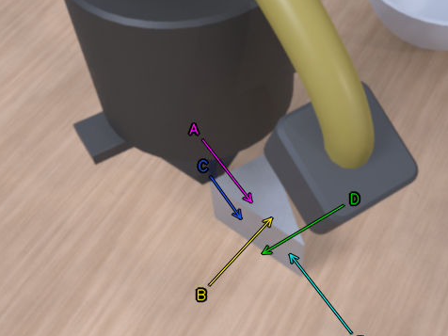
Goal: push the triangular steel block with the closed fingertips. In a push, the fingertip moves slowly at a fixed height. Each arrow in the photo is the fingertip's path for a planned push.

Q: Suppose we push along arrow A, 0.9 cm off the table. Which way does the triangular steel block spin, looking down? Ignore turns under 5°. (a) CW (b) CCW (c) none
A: c
